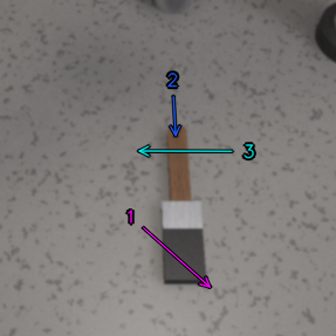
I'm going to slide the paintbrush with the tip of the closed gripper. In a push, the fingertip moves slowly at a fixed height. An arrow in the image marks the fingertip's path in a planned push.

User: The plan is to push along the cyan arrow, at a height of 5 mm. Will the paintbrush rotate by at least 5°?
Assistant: Yes.
